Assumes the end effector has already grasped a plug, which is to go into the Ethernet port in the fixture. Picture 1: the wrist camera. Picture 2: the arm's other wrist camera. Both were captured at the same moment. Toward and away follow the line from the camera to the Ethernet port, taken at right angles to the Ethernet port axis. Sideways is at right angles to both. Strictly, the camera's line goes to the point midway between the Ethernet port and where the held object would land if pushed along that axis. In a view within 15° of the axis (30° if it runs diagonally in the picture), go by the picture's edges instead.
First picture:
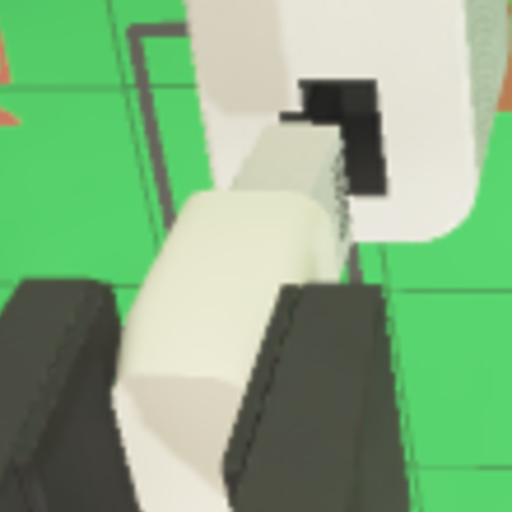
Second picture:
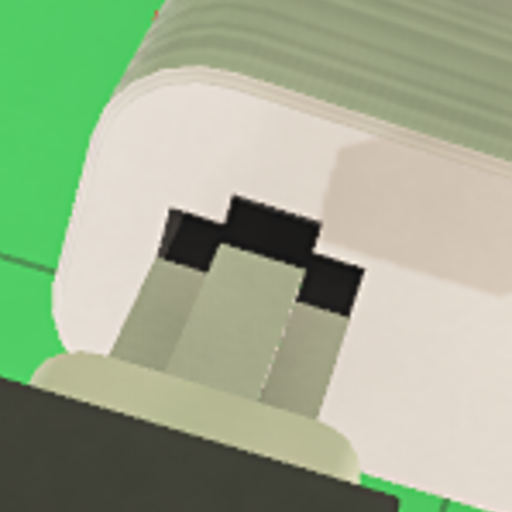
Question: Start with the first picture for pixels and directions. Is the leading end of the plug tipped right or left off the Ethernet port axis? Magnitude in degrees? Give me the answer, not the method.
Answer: 1° right
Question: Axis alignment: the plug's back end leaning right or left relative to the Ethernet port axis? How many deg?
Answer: 1° left
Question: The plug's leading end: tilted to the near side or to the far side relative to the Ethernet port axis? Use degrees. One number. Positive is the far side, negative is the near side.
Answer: -1
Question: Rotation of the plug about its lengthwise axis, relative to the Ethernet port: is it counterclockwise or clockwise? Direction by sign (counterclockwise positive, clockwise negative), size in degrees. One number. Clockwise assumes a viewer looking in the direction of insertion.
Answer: 0
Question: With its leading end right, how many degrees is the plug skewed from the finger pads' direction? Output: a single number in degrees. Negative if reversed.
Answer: 2
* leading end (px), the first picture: (310, 180)
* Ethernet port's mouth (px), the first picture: (344, 139)
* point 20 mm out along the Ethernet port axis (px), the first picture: (298, 266)
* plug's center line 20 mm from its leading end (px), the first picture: (252, 317)
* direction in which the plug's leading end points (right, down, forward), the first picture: [0.04, -0.51, 0.86]
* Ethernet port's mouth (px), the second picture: (254, 285)
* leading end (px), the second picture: (240, 331)
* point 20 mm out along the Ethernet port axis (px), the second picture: (180, 471)
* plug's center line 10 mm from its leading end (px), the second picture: (204, 423)
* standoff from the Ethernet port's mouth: 7.6 mm
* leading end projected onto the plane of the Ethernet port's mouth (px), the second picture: (265, 266)
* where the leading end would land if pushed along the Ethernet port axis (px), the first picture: (327, 136)
